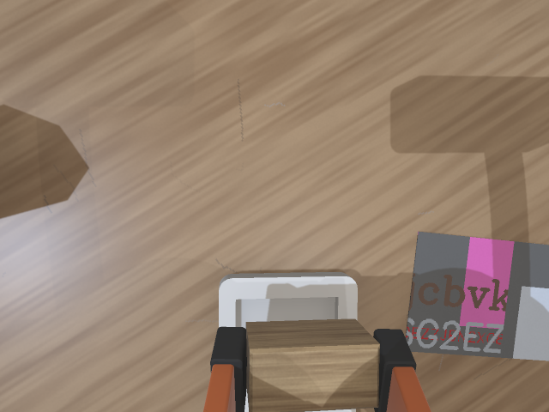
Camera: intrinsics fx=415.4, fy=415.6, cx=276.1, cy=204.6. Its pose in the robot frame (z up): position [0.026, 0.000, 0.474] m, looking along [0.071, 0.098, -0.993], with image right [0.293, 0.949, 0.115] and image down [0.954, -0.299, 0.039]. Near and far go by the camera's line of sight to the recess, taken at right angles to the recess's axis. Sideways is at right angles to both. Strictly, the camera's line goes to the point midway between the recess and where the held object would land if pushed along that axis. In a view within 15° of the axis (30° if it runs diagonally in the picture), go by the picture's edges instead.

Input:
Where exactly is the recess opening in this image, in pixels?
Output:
(287, 325)
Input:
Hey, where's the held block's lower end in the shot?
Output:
(300, 346)
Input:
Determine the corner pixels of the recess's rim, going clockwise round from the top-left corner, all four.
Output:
(235, 299), (338, 296), (337, 351), (235, 355)
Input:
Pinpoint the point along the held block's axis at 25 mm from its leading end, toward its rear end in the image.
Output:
(315, 378)
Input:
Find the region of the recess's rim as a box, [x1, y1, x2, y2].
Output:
[235, 296, 338, 355]
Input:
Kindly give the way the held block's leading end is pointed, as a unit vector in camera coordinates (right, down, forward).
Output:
[-0.11, -0.04, 0.99]
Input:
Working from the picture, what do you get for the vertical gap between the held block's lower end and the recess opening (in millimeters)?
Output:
24.5 mm
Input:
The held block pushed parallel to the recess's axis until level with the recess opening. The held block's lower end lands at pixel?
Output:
(290, 324)
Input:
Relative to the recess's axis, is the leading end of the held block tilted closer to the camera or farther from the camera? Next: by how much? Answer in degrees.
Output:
0°
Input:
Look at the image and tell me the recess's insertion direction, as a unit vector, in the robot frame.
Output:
[0.00, 0.00, -1.00]
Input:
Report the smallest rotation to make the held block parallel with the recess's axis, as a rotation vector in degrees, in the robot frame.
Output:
[0, 0, 0]
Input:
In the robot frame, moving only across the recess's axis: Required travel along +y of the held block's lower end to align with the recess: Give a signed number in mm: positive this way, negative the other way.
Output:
-1.4
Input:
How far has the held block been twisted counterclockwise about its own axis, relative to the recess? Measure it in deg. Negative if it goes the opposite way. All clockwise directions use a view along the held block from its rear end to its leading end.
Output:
0
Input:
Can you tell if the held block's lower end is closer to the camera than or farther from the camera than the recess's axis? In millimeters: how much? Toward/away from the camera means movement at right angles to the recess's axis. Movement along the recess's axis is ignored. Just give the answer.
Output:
closer, 0.2 mm
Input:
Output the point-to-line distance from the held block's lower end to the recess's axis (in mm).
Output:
1.4 mm
